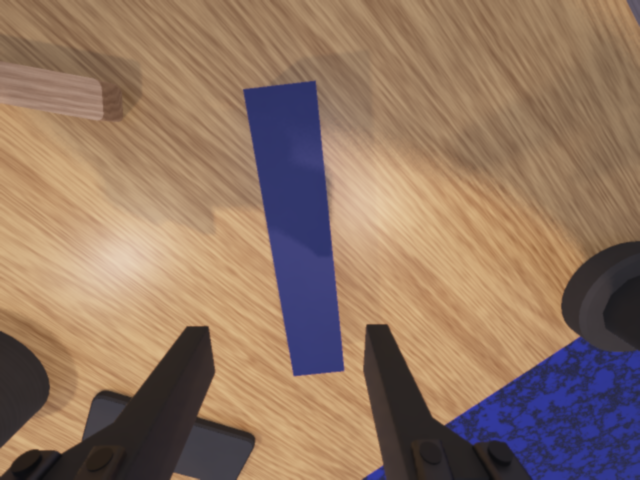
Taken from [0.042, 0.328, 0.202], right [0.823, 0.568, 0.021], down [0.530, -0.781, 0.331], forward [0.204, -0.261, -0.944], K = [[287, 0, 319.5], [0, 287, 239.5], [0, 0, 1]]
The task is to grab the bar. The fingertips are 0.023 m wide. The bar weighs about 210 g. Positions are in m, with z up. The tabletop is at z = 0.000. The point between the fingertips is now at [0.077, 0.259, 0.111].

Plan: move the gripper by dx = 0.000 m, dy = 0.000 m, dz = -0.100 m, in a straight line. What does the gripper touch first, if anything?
Nothing
